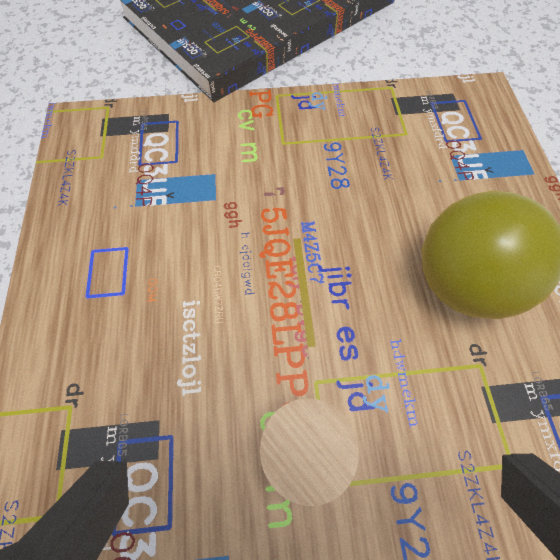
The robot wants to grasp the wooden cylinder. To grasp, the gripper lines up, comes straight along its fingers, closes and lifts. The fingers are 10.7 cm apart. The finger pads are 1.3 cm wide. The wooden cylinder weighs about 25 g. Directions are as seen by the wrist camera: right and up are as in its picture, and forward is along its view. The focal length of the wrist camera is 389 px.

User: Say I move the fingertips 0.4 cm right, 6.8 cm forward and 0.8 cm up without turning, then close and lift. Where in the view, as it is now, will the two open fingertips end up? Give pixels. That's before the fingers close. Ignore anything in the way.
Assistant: (194, 387) and (425, 383)

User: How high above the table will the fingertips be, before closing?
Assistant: 2.6 cm

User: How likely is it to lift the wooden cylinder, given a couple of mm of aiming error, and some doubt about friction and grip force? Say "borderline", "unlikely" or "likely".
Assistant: unlikely

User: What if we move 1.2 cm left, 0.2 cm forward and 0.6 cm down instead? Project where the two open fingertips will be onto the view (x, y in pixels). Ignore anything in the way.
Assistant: (91, 498) and (455, 491)

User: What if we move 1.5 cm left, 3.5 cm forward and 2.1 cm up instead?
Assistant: (124, 378) and (408, 373)
